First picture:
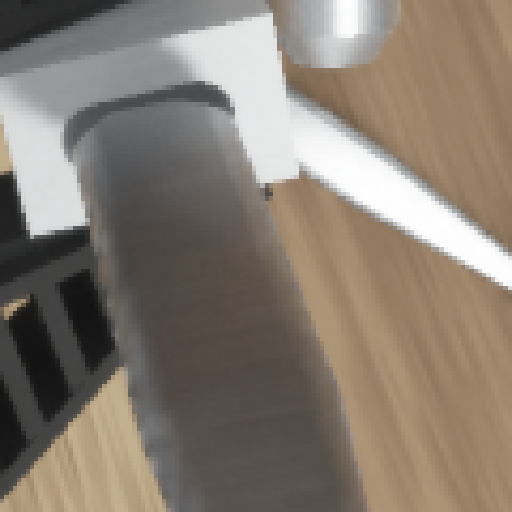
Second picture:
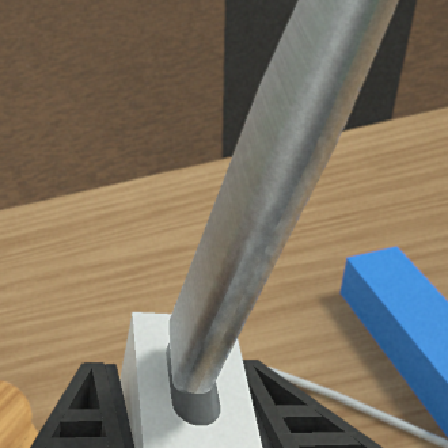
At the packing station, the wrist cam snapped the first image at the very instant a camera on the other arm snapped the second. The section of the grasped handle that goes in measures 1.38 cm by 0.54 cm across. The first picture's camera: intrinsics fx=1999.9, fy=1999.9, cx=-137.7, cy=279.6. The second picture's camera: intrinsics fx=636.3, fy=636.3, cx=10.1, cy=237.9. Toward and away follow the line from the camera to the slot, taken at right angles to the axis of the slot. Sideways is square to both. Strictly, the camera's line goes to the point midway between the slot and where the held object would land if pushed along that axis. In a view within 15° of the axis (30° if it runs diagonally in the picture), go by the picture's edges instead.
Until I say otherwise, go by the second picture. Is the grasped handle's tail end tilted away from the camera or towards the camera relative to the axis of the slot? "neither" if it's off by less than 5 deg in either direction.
neither

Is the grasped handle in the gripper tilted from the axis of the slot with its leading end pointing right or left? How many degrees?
left, 4 deg

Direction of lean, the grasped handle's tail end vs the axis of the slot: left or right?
right

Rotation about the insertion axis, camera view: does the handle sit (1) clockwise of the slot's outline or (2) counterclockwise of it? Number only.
1

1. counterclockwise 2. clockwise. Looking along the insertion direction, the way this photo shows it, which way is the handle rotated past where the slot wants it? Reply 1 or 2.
2
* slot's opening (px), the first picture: [147, 128]
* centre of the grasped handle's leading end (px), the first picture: [147, 122]
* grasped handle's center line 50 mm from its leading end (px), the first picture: [266, 501]
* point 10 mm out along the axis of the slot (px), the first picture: [162, 179]
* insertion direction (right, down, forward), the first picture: [0.00, -0.48, 0.88]
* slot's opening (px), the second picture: [192, 378]
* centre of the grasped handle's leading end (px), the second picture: [182, 368]
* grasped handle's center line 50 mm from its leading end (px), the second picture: [331, 32]
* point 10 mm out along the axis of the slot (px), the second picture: [206, 335]
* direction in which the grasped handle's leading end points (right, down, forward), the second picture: [-0.08, 0.73, 0.68]
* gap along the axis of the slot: 2 mm
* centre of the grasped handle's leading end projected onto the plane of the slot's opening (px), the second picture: [179, 378]
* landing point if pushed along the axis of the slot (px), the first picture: [144, 110]
